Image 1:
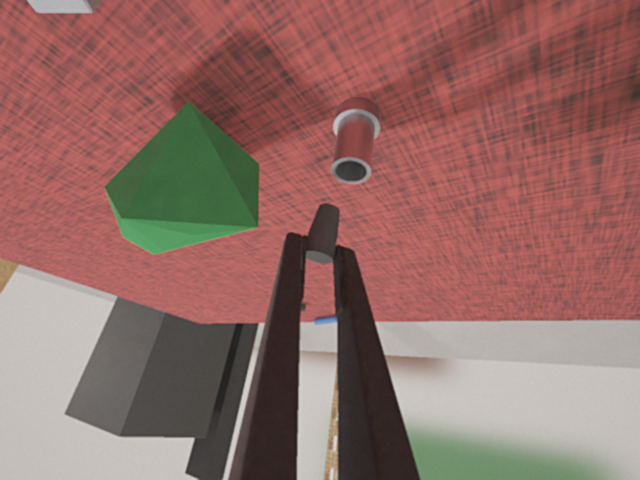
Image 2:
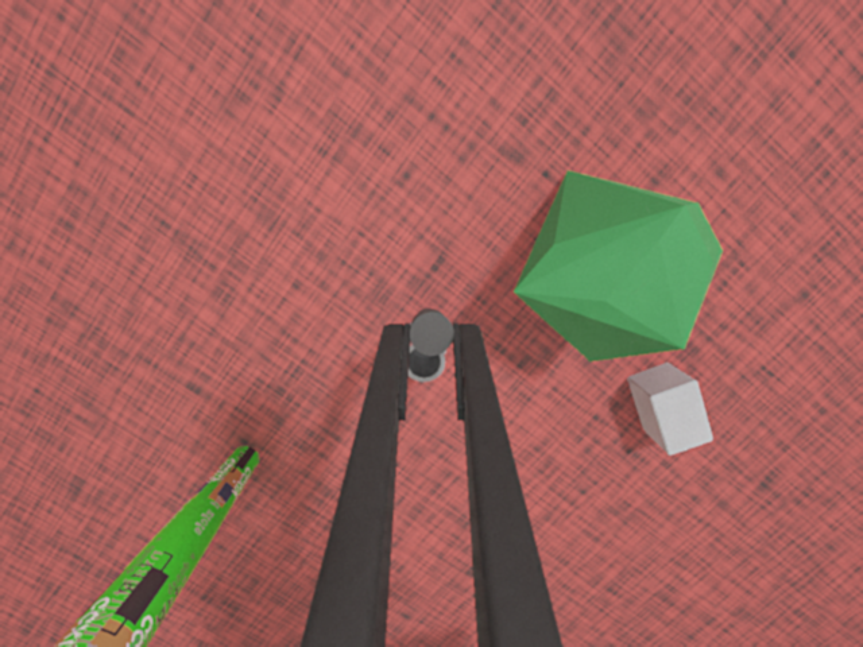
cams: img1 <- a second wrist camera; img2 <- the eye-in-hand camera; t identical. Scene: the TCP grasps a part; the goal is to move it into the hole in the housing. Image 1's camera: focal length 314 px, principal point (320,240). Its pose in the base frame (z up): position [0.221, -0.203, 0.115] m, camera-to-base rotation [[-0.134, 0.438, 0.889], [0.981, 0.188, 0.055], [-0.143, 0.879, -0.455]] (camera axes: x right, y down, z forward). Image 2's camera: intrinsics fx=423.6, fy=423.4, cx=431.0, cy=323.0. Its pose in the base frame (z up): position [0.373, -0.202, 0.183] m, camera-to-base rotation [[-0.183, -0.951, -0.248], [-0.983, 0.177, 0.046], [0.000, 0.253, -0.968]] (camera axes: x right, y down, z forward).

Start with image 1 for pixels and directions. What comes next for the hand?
Tilt the part's back end 4.7° right and 4.0° toward the camera, pivoting on its tip. Shift the part 0.007 m right and 0.017 m toward the camera. Then guide it straight in.
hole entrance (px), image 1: (350,171)
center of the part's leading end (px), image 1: (329,209)
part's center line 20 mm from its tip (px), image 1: (319,250)
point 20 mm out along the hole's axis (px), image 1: (345,213)
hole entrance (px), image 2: (424,362)
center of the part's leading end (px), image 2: (428,321)
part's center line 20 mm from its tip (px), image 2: (431,332)
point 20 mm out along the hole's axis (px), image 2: (423,382)
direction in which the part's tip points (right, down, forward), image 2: [-0.06, -0.16, 0.98]
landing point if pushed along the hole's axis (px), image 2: (428,316)
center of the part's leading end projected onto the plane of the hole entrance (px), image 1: (331,193)
